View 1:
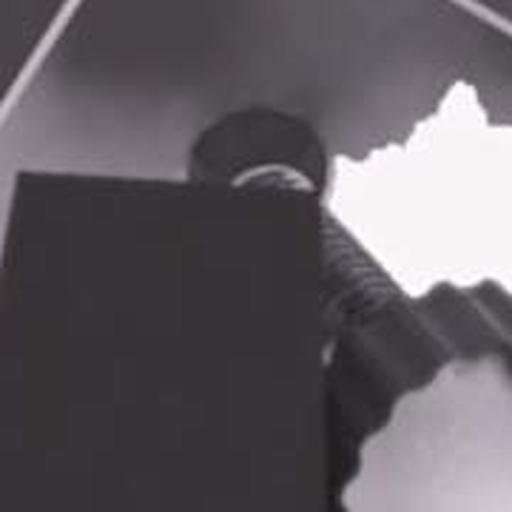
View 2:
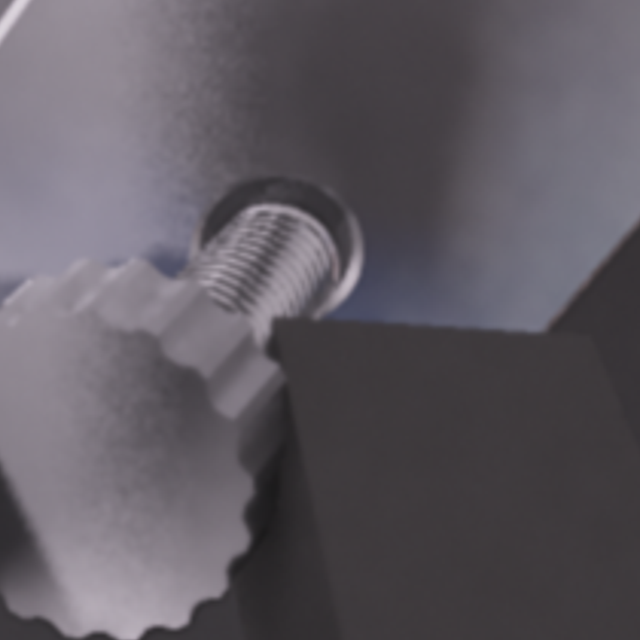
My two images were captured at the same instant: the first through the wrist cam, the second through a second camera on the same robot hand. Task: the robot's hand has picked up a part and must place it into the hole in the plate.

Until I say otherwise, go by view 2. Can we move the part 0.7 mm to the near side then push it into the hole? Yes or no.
No. That move goes the wrong way. Tilt the part's tail end 19 degrees right and 5 degrees to the far side, pivoting on its leading end. Move the part 0.7 mm to the far side. Then push it straight in.

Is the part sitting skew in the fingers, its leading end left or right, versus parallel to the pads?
Right
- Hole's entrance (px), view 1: [258, 177]
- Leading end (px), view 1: [260, 215]
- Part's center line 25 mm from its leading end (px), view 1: [489, 481]
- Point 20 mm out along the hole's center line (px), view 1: [291, 376]
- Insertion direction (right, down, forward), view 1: [-0.10, -0.54, 0.84]
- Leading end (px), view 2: [279, 262]
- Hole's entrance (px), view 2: [276, 252]
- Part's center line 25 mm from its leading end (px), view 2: [82, 476]
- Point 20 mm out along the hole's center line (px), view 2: [282, 452]
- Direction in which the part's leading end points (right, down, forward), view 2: [0.40, -0.43, 0.81]
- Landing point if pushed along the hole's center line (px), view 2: [279, 237]
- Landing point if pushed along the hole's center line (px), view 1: [256, 190]

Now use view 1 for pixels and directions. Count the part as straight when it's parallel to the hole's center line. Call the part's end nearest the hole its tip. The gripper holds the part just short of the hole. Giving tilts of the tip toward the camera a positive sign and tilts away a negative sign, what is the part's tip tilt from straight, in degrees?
+6°

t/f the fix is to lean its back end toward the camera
true
